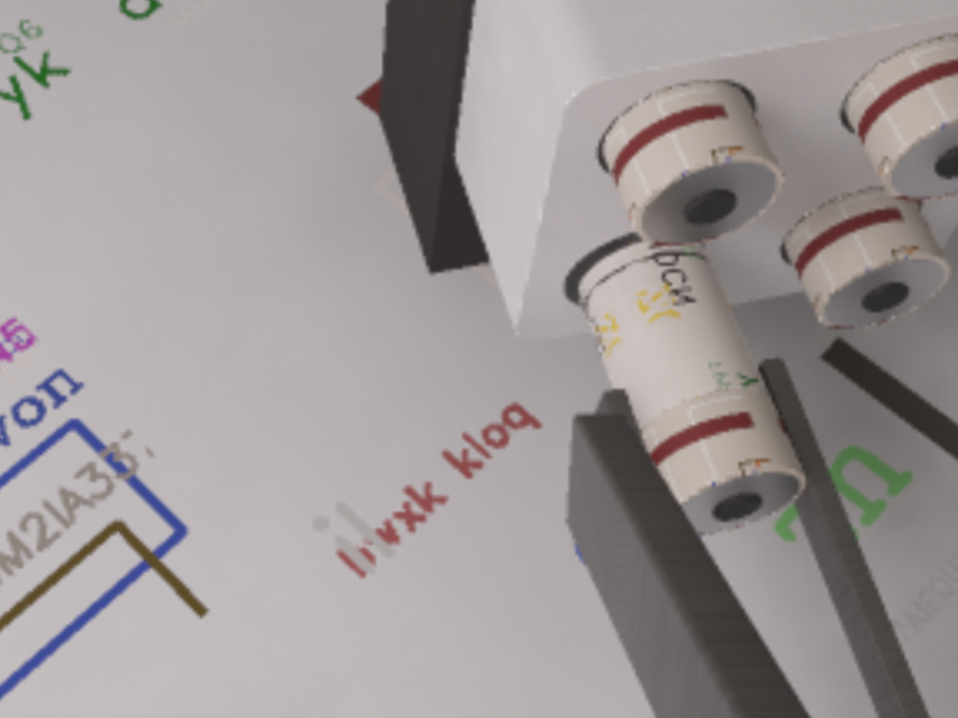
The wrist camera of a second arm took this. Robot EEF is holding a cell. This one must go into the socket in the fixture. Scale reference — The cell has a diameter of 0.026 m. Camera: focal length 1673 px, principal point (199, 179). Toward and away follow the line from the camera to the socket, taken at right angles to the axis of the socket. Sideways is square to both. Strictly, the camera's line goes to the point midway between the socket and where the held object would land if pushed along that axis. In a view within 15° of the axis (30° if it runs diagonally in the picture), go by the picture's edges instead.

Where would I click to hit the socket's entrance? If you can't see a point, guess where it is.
(633, 269)
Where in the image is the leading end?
(641, 273)
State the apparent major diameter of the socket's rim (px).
148
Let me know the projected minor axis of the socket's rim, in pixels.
69
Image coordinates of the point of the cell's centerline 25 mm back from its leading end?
(686, 383)
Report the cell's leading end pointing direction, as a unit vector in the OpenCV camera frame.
[-0.19, -0.79, 0.58]
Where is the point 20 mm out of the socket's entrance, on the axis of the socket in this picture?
(669, 356)
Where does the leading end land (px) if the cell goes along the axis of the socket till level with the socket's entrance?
(639, 268)
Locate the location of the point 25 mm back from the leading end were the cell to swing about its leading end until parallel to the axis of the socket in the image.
(686, 383)
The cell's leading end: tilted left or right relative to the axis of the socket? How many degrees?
0°
